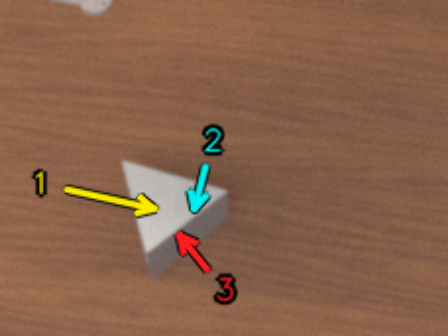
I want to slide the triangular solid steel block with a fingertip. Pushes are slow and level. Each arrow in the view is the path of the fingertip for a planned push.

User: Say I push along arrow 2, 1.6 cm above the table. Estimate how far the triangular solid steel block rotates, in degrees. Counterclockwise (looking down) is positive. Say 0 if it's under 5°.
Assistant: -26
